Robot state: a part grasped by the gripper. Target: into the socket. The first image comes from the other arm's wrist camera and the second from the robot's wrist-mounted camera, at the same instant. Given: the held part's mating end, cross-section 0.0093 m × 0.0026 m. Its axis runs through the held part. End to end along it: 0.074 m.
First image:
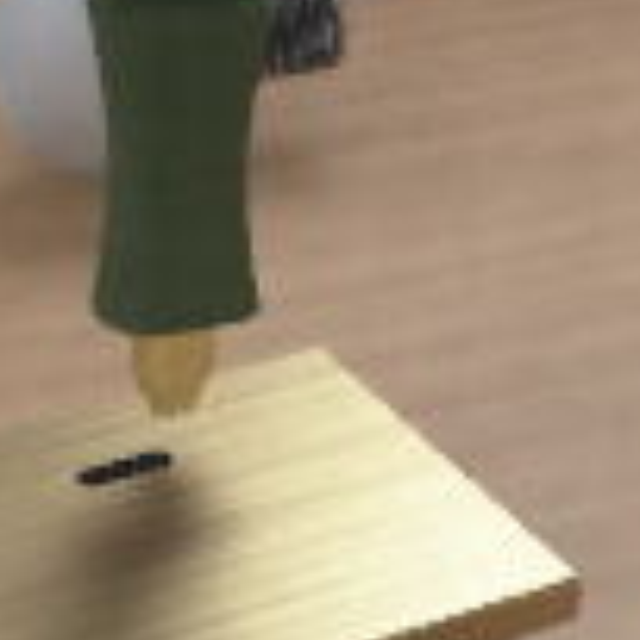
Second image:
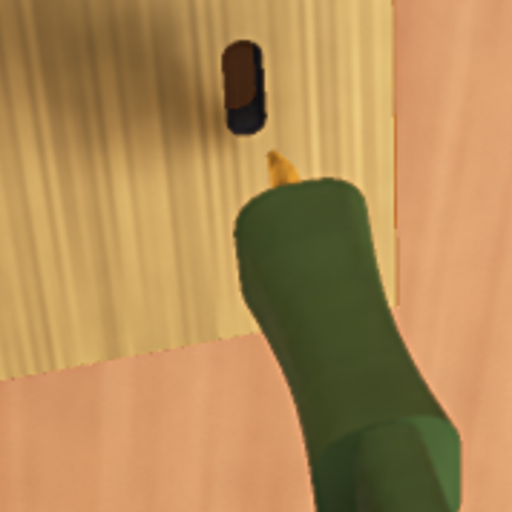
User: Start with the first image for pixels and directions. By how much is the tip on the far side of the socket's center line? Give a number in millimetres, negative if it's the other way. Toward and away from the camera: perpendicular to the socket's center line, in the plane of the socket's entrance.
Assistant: 3.5

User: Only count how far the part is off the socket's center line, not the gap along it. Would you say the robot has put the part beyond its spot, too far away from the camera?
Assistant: Yes

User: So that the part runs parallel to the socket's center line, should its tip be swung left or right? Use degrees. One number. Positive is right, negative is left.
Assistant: 5

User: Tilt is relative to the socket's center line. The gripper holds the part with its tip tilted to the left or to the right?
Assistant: The tip is tilted to the left.

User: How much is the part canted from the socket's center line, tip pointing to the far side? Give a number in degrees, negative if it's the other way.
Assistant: -2

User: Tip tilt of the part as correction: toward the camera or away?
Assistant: As correction, the tip should be tilted 2° away from the camera.

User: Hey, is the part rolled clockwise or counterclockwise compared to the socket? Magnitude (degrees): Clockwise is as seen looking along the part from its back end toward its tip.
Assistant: 3 deg counterclockwise

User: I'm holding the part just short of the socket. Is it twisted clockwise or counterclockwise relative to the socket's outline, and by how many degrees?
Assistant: Counterclockwise, 3 degrees.

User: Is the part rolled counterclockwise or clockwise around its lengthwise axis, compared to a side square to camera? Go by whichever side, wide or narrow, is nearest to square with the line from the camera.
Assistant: Counterclockwise
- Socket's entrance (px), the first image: (124, 468)
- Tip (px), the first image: (173, 412)
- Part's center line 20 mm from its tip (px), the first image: (176, 223)
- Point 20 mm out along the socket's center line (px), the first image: (104, 287)
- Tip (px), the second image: (274, 167)
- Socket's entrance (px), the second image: (244, 88)
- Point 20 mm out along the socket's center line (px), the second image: (295, 212)
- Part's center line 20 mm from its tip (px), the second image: (326, 314)
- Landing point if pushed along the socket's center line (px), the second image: (264, 143)
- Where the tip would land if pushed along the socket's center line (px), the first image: (176, 446)
